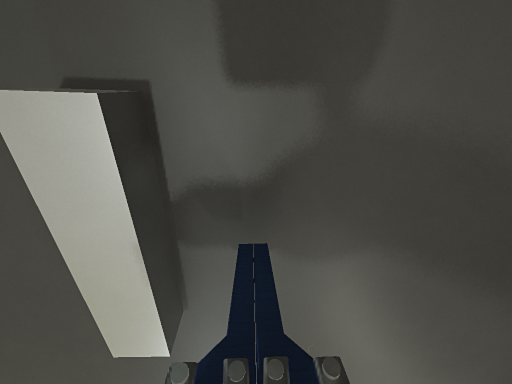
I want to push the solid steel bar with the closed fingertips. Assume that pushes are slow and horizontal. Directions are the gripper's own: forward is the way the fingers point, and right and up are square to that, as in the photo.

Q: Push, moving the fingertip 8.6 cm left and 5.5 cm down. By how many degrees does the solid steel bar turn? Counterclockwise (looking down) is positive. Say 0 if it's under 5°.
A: -26

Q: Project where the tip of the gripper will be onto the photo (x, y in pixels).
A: (118, 328)

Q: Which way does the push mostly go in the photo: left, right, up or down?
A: left
